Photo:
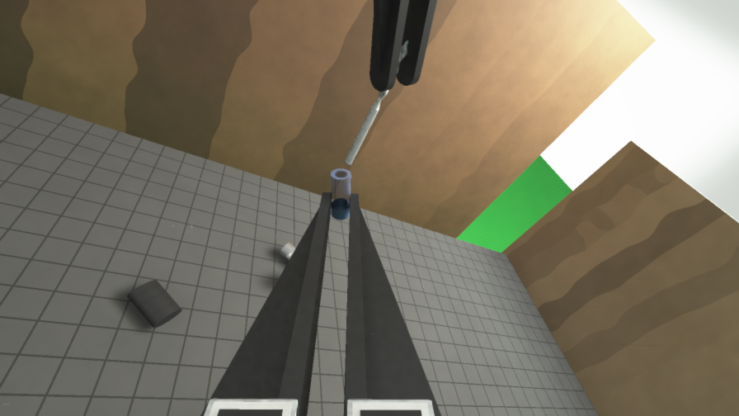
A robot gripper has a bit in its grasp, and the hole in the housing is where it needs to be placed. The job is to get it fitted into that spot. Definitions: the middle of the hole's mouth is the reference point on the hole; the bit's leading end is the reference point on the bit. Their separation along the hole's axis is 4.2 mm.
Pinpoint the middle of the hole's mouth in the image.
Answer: [340, 173]

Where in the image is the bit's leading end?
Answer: [347, 163]

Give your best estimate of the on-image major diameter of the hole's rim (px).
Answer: 12 px

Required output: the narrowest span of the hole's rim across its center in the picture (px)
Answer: 6 px

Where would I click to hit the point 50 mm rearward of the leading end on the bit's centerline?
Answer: [401, 54]

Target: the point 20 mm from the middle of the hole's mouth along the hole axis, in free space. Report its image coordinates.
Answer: [340, 132]

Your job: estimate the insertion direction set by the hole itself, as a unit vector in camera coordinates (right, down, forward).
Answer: [-0.05, 0.80, 0.60]

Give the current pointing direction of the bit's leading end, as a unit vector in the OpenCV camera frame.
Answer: [-0.46, 0.86, 0.23]

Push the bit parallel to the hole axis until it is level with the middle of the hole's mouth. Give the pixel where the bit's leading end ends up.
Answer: [347, 171]

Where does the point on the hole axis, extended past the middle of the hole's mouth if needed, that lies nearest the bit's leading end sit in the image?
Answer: [340, 165]

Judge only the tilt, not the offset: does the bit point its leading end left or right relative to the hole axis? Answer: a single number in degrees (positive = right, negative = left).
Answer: -26

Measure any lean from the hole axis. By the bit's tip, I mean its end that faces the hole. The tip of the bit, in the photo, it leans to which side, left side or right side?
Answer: left

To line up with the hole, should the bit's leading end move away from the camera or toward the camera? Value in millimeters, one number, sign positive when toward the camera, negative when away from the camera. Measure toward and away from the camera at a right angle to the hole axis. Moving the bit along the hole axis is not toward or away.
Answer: 1.9

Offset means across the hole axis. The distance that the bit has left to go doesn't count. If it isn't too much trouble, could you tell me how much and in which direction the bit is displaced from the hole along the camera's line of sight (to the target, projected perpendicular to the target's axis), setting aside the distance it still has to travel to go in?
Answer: 1.9 mm away from the camera

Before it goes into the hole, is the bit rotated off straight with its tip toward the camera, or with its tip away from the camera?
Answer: It's rotated with its tip toward the camera.

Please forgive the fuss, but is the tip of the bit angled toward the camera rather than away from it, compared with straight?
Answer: Yes
